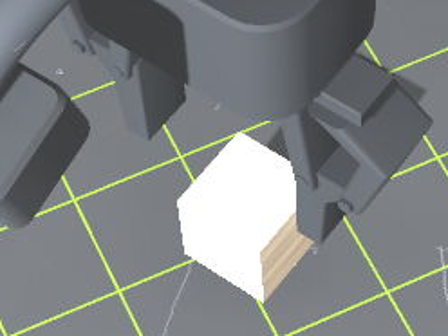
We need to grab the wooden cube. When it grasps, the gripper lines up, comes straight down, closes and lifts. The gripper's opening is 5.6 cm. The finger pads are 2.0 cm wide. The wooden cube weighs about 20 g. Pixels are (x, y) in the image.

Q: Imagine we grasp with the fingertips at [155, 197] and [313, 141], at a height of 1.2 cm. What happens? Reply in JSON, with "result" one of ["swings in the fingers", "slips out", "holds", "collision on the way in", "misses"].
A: {"result": "slips out"}
